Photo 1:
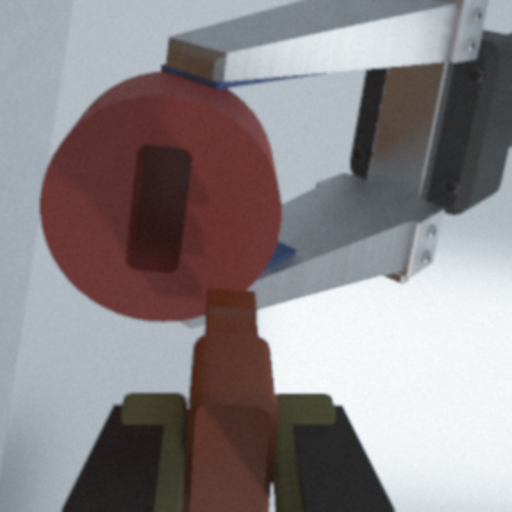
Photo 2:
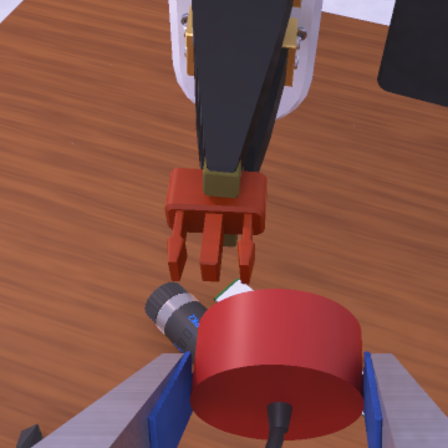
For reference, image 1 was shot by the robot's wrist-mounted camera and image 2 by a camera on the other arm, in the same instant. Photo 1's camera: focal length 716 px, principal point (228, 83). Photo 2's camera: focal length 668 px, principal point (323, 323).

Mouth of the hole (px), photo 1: (158, 210)
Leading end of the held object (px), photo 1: (227, 343)
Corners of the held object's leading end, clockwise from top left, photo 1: (207, 288), (256, 291), (248, 396), (200, 393)
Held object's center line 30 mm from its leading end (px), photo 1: (227, 481)
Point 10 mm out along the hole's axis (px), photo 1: (152, 235)
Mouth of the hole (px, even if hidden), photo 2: (282, 337)
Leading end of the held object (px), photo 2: (209, 273)
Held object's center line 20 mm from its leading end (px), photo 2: (216, 212)
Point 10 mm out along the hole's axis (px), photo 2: (283, 305)
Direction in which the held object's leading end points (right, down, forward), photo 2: [0.00, 0.84, -0.54]
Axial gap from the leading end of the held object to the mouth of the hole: 10 mm
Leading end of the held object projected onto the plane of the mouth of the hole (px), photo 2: (205, 305)
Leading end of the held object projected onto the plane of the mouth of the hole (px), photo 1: (227, 312)

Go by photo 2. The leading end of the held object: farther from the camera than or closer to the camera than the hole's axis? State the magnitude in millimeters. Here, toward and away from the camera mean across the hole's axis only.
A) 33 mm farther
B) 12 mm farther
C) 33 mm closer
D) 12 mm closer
D

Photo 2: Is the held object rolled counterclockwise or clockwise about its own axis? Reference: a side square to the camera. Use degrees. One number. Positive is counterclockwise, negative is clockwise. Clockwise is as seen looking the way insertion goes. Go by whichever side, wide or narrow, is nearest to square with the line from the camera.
-8

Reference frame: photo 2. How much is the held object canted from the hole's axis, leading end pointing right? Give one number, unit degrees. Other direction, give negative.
0

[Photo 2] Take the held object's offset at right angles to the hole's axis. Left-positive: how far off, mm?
20 mm

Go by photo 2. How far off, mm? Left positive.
20 mm

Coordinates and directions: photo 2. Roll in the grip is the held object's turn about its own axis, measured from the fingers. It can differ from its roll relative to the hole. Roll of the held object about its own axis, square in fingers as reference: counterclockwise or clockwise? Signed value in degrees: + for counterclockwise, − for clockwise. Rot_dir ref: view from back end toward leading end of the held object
-3

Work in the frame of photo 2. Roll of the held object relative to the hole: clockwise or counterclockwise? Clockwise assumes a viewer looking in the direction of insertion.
Counterclockwise

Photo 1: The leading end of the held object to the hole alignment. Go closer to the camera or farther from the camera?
Closer

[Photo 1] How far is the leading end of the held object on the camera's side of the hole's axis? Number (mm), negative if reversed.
-18
